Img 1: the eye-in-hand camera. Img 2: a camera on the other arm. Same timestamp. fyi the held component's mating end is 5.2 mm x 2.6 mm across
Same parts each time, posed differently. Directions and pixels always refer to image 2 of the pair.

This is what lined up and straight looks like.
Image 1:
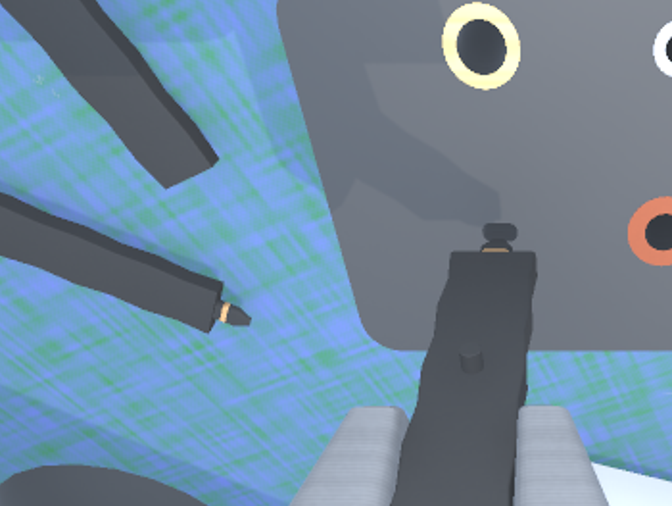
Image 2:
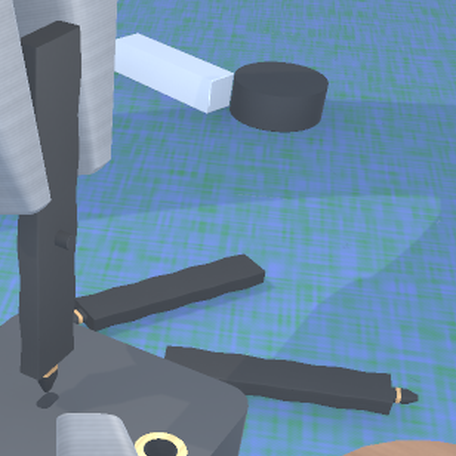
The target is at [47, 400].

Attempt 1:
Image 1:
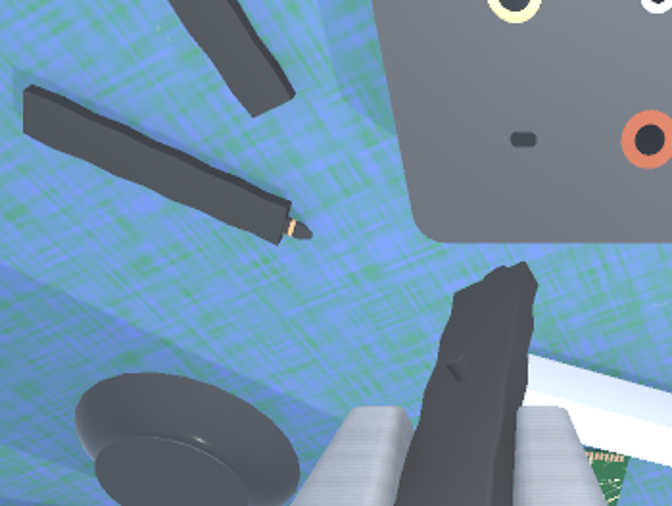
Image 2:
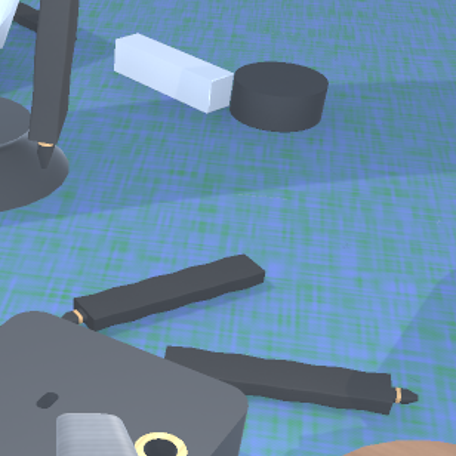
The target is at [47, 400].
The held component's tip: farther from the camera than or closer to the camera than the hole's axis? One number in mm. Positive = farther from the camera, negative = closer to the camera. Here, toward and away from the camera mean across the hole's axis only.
+2
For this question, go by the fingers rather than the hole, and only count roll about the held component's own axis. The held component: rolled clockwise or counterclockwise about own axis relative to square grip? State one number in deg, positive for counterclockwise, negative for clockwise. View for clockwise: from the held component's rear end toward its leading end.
+25
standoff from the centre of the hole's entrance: 51 mm

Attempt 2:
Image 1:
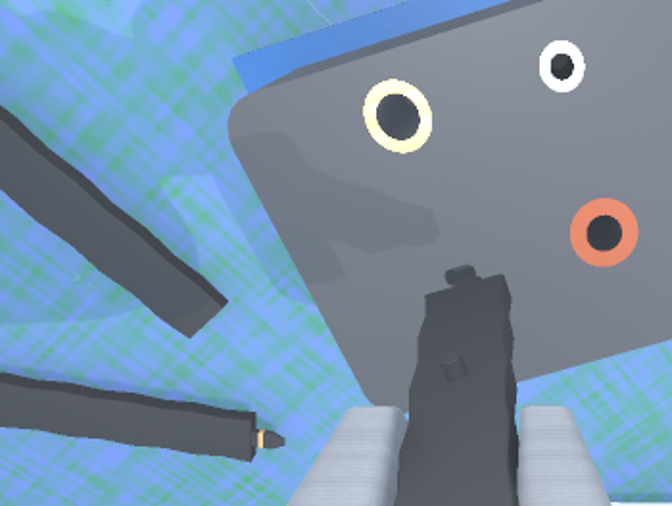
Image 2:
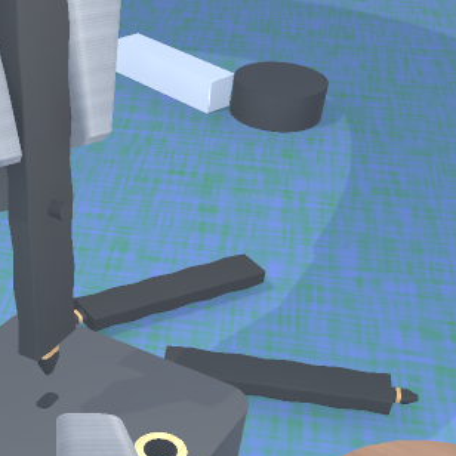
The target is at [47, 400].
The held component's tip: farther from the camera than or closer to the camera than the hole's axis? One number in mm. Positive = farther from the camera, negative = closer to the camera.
-4
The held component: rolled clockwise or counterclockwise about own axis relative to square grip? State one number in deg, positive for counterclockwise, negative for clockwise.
+14
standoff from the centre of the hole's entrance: 11 mm

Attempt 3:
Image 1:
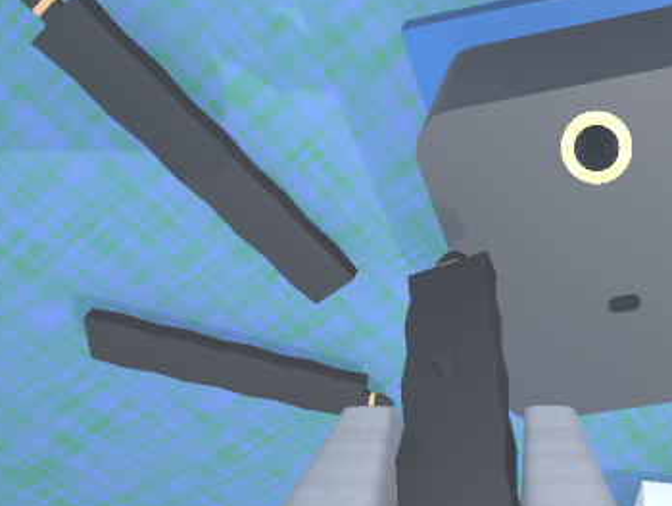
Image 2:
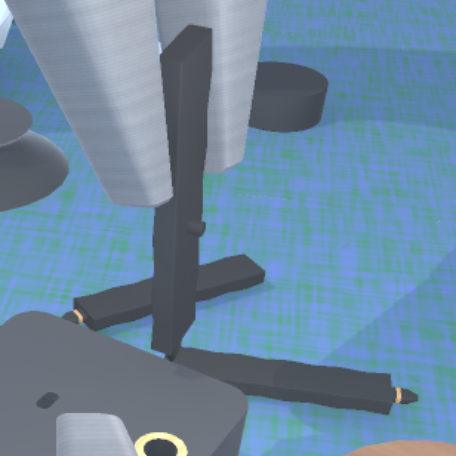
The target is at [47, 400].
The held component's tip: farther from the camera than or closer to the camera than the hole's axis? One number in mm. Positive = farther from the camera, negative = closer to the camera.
+16
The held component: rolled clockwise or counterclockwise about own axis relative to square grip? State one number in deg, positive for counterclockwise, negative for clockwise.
+15
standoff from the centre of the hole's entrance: 1 mm
